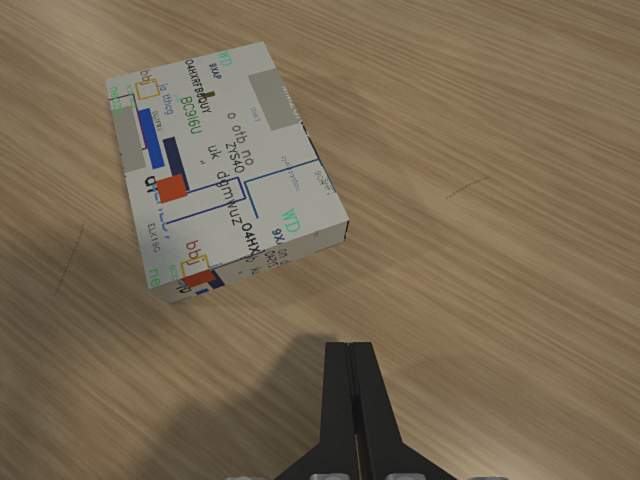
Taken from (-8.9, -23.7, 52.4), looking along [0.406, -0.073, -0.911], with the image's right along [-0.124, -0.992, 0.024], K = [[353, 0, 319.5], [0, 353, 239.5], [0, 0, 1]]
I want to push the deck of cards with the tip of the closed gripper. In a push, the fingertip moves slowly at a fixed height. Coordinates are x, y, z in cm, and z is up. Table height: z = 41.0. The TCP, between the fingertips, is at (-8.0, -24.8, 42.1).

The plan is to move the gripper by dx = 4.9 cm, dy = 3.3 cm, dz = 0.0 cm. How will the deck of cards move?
It slides, and turns clockwise by about 10° (seen from above).

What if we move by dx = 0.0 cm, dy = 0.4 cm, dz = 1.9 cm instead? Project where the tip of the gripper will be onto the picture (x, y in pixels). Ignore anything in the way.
(336, 355)
